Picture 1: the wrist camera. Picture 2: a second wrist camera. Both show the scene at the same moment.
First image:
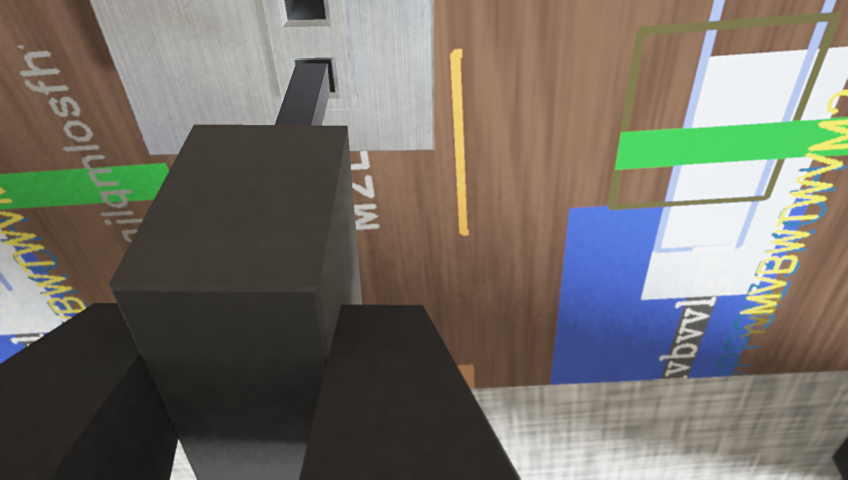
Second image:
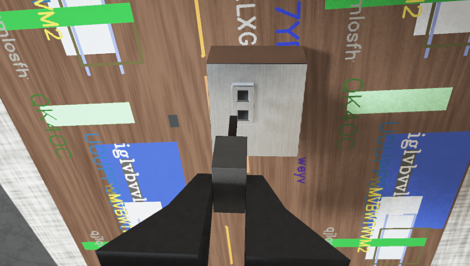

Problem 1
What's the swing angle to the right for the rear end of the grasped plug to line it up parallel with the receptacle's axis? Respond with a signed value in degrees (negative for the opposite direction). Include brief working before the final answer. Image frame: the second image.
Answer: Tip at x=233, y=129
30 mm back along its center line: x=230, y=172
If it were straight, that would be at x=229, y=169
The difference has a component of 0.8 px to the right
At about 2.43 px/mm, that's 0.8 / 2.43 = 0.3 mm
Its rear end leans asin(0.3 / 30) = 1° that way, so its tip points to the left
=> -1

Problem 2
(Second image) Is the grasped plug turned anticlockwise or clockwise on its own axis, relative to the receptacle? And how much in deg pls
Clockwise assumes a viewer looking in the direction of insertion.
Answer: clockwise, 1°

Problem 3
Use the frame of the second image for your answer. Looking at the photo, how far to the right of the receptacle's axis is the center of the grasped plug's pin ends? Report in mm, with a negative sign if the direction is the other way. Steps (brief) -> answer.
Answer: Tip at x=233, y=129, receptacle at x=242, y=106
Gap along the axis ≈ 21.7 mm
Pushed straight in, it lands at x=235, y=106
Its miss has a component of 7.2 px to the left
Scale that way ≈ 1.88 px/mm
Offset = 7.2 / 1.88 = 3.8 mm
=> -3.8

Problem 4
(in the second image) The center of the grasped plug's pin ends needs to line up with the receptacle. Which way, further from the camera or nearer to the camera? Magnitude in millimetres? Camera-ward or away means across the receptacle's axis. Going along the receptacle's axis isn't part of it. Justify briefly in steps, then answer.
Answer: The second image: tip at x=233, y=129, receptacle at x=242, y=106
The first image: tip at x=318, y=122, receptacle at x=309, y=42
Let g be the gap along the axis, d the offset away from the second image's camera, and s the offset to the right in the second image
s ≈ -3.8 mm
In the second image it looks 11.2 mm out along the axis: 0.5 g + 0.86 d + 0.02 s = 11.2
In the first image it looks 8.8 mm out along the axis: 0.47 g - 0.84 d + 0.26 s = 8.8
Solving: g = 21.7 mm, d = 0.5 mm
=> nearer, 0.5 mm

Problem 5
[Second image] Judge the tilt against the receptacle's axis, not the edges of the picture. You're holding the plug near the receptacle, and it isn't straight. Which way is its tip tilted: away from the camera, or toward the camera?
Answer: toward
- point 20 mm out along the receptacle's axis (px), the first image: x=289, y=116
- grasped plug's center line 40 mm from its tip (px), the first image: x=251, y=394
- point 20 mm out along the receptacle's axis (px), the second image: x=241, y=126
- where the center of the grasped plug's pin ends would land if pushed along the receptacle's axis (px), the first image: x=335, y=41
